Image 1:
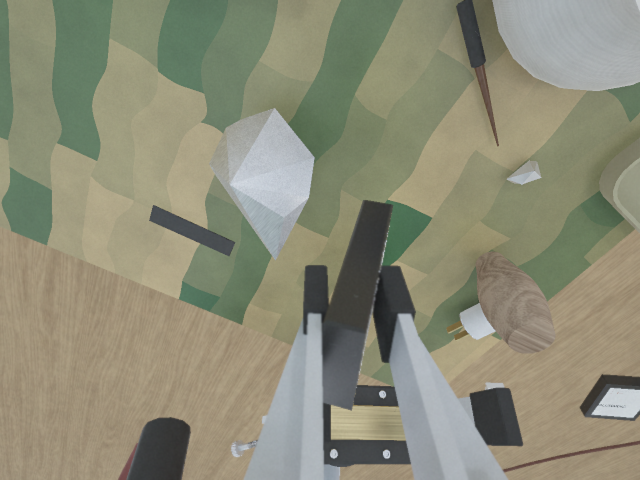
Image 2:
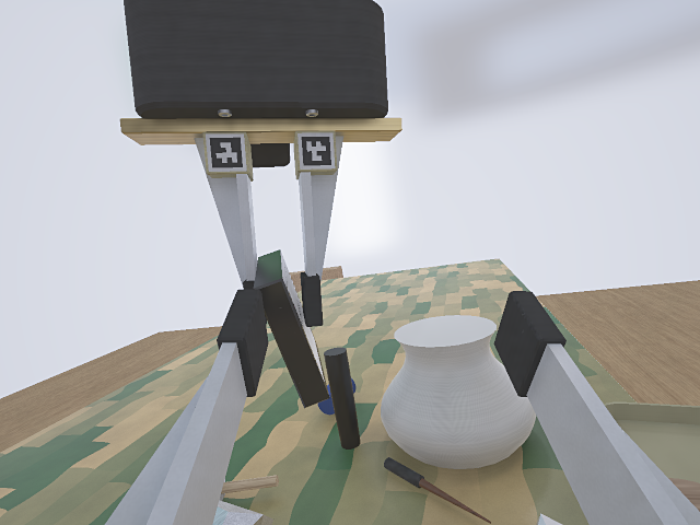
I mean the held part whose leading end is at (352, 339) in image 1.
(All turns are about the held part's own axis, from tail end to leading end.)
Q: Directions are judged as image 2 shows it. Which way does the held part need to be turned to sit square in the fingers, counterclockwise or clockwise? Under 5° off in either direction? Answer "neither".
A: clockwise
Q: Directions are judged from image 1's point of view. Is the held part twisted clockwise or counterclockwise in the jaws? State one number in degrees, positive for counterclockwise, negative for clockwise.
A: -16
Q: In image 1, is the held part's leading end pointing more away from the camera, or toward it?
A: away
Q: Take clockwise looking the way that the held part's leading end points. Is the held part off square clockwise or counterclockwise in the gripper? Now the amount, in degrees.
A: clockwise, 16°
